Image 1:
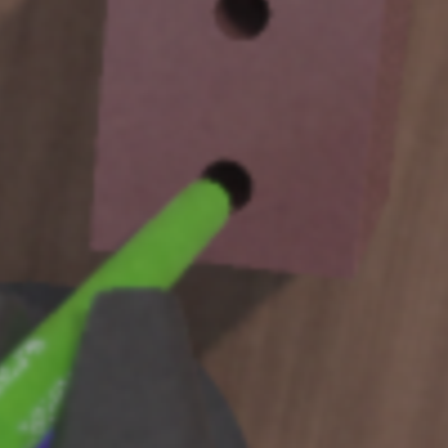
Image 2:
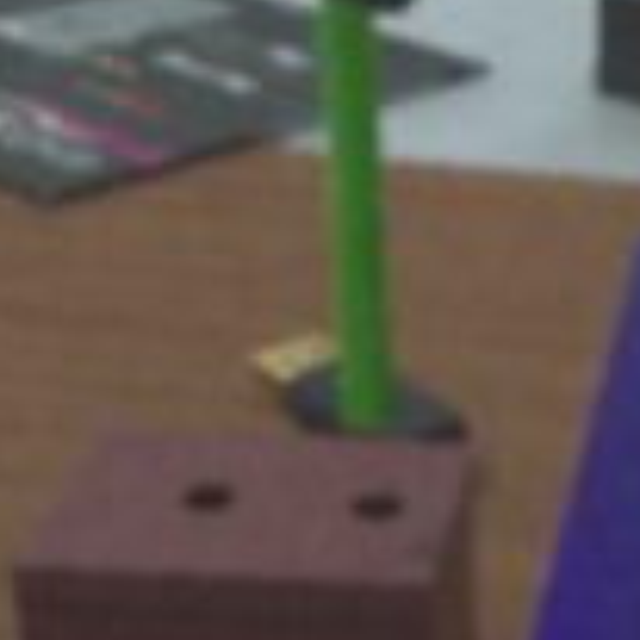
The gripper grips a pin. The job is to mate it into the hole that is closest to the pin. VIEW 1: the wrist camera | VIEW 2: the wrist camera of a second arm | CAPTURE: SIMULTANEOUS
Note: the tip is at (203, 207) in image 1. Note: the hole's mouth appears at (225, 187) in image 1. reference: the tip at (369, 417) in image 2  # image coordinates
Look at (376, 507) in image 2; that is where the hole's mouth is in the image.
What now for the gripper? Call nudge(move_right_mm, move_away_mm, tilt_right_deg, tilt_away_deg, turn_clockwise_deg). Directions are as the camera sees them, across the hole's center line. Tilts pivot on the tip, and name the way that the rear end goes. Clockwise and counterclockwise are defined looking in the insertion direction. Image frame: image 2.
nudge(0.2, 0.0, 0, 0, 0)
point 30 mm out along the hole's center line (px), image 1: (156, 260)
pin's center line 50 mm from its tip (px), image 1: (48, 371)
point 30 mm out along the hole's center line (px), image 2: (363, 237)
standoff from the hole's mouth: 10.5 mm
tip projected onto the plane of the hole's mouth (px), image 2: (374, 507)
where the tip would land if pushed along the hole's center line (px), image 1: (225, 184)
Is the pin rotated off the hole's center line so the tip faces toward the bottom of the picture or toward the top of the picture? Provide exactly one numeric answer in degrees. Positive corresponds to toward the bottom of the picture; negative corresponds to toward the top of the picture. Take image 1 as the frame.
+0.3
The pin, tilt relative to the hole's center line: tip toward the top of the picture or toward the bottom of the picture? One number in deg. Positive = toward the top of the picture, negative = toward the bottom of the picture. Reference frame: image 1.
-0.3
